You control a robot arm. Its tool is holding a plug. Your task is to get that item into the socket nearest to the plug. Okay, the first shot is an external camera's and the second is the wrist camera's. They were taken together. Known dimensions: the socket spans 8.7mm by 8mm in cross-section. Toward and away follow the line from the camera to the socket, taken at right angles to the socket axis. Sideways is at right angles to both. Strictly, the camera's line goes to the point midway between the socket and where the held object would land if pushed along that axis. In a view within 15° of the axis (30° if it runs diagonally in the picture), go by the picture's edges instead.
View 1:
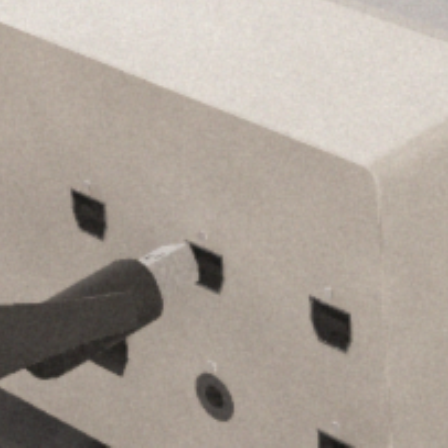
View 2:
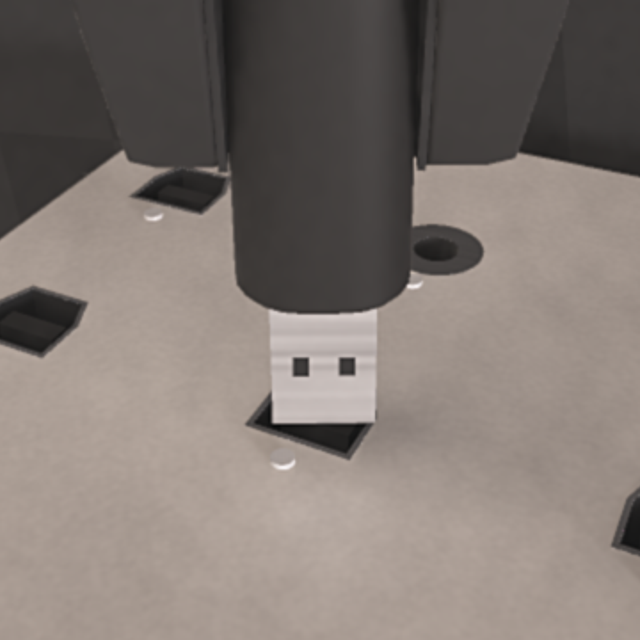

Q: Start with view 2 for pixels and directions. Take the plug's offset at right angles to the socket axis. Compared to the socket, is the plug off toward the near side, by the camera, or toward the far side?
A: Toward the near side, 3.0 mm.

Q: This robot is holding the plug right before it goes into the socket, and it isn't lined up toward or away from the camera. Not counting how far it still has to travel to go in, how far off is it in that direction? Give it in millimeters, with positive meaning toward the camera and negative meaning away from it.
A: +3.0 mm

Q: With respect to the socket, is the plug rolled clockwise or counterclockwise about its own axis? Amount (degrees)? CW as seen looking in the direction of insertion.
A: 26 degrees counterclockwise

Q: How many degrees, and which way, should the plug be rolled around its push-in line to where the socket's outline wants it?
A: 26° clockwise.

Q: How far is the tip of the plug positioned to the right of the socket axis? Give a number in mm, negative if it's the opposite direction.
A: 0.4

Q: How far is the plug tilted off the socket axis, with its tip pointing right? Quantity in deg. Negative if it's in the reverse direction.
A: 0

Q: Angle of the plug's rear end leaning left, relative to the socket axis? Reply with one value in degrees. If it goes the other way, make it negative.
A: 0
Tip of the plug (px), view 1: (183, 262)
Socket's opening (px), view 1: (205, 268)
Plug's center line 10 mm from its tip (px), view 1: (145, 284)
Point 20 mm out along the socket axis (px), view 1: (129, 312)
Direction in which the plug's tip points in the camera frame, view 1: [0.75, -0.27, 0.61]
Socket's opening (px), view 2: (319, 409)
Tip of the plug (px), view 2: (324, 394)
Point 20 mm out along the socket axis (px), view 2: (317, 206)
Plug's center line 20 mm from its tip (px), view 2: (322, 179)
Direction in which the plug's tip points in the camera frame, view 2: [0.01, 0.90, 0.45]
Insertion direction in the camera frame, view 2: [0.01, 0.90, 0.45]
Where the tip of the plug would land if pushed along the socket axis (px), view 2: (324, 433)
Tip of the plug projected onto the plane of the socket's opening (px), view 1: (198, 253)

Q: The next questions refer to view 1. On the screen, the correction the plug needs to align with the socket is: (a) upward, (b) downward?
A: (b) downward

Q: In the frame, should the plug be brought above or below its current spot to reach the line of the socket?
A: Below

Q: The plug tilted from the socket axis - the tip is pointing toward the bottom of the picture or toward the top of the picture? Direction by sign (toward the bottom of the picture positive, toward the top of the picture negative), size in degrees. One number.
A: 0
